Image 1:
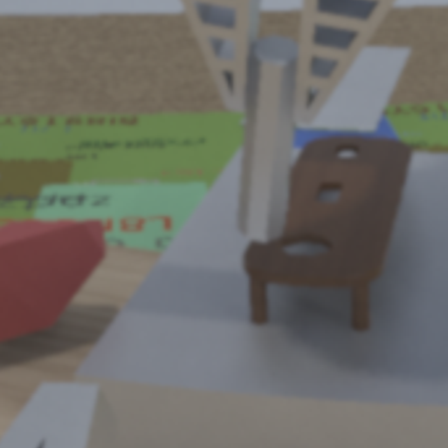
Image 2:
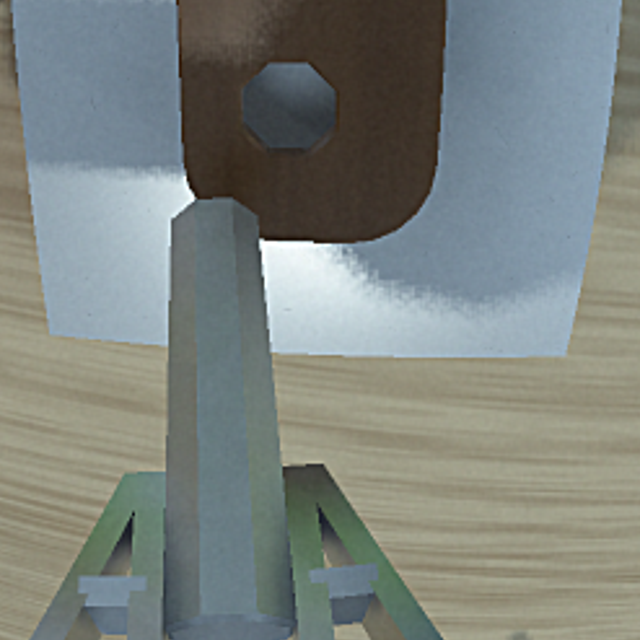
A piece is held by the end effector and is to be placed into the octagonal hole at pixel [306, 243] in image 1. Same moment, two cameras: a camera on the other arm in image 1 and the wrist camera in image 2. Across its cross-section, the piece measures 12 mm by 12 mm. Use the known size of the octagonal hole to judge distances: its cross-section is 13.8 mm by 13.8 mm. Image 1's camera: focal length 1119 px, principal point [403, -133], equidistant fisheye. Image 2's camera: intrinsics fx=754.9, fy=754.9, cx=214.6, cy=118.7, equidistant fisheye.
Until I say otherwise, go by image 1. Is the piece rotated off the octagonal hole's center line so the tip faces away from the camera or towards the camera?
Away

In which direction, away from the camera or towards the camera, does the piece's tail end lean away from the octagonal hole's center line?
Towards

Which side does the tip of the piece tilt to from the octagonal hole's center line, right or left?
Left

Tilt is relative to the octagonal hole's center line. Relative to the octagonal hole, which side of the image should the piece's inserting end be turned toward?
Right

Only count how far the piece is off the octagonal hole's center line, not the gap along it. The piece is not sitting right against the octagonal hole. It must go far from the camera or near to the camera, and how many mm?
Far from the camera, by 12.2 mm.

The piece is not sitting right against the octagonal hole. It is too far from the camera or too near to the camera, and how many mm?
Too near to the camera, by 12.2 mm.
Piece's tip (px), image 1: [260, 227]
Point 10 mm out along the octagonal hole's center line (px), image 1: [305, 210]
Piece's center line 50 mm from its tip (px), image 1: [275, 73]
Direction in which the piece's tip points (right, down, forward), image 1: [-0.14, 0.91, 0.38]
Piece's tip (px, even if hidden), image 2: [214, 227]
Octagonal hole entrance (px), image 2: [288, 110]
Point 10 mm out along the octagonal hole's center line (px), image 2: [283, 132]
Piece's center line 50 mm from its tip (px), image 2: [228, 570]
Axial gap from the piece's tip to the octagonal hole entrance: 10.2 mm
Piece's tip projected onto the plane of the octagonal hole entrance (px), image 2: [224, 198]
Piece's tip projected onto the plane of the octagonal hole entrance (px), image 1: [261, 262]
